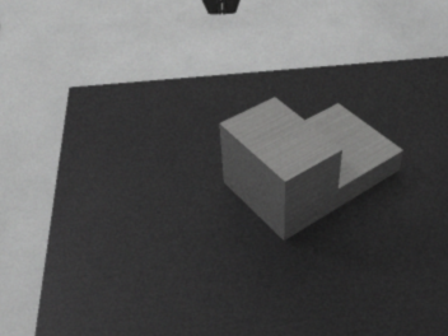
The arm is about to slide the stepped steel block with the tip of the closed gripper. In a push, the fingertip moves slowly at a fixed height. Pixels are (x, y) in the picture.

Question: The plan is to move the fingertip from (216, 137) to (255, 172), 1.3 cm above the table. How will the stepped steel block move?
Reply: It slides, and turns counterclockwise by about 20° (seen from above).
